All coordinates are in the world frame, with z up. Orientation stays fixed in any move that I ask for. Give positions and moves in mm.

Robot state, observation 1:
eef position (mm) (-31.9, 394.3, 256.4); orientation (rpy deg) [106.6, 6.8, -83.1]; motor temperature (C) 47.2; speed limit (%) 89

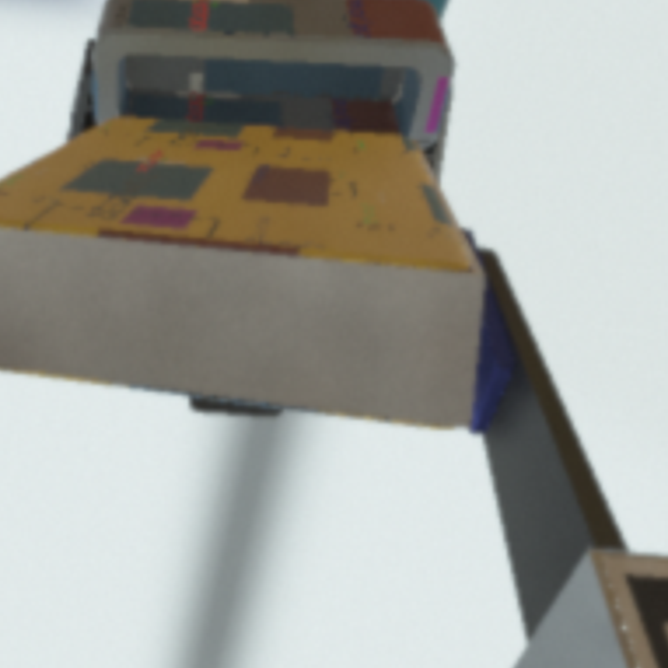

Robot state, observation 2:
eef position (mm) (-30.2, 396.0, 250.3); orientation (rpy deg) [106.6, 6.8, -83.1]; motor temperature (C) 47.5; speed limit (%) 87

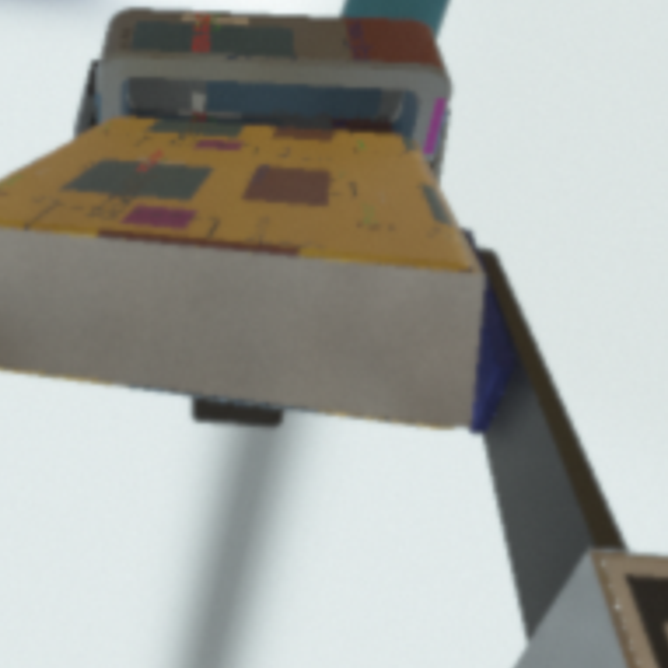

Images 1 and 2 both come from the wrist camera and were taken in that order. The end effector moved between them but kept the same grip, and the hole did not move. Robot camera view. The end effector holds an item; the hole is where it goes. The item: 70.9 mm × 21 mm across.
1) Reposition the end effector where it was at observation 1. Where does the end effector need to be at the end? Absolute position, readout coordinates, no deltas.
(-31.9, 394.3, 256.4)
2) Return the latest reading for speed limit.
87%
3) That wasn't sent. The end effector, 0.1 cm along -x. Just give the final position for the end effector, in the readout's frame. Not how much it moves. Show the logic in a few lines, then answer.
Now at (-30.2, 396.0, 250.3)
Move by (-1.0, 0.0, 0.0)
x: -30.2 - 1.0 = -31.2
y: 396.0 + 0.0 = 396.0
z: 250.3 + 0.0 = 250.3
Final answer: (-31.2, 396.0, 250.3)
